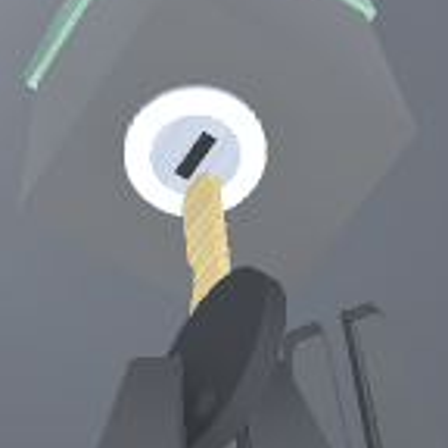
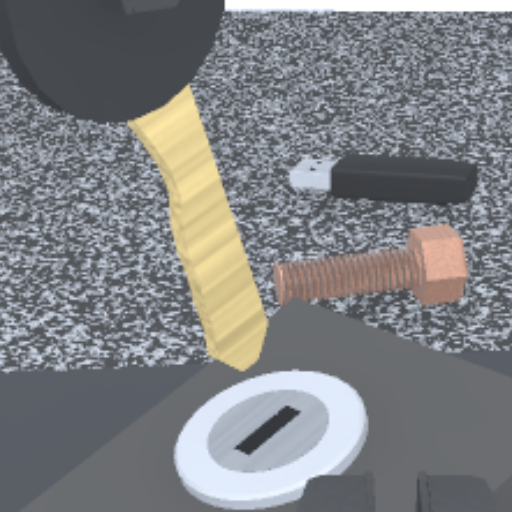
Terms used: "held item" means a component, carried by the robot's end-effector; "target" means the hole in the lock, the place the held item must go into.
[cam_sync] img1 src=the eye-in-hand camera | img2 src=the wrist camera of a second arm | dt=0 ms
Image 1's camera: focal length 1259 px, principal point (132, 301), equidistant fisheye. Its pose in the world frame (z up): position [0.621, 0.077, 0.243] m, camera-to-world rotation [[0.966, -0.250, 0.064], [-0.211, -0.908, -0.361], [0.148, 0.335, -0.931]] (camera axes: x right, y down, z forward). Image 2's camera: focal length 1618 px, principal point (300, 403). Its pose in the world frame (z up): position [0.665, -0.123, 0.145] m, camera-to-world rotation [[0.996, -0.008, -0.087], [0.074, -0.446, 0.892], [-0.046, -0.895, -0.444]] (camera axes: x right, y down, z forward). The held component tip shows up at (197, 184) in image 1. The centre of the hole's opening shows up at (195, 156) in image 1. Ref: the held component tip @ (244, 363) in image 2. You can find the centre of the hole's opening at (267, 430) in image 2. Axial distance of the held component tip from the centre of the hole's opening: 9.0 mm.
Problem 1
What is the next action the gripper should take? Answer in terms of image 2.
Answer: It's lined up and straight, so guide it straight in.
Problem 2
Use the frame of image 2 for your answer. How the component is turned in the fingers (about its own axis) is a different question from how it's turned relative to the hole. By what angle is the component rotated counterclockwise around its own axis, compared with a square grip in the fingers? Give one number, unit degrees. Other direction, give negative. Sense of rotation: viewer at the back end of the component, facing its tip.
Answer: -32
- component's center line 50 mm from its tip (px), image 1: (217, 410)
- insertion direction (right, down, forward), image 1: [0.00, -0.56, 0.83]
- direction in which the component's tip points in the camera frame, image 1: [0.00, -0.56, 0.83]
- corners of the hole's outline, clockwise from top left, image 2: (233, 448), (286, 405), (302, 412), (249, 455)
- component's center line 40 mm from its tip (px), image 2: (121, 10)
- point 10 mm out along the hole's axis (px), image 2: (242, 356)
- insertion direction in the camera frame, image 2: [0.25, 0.77, 0.59]
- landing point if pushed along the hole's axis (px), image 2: (267, 428)
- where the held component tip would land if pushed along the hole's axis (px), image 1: (194, 154)
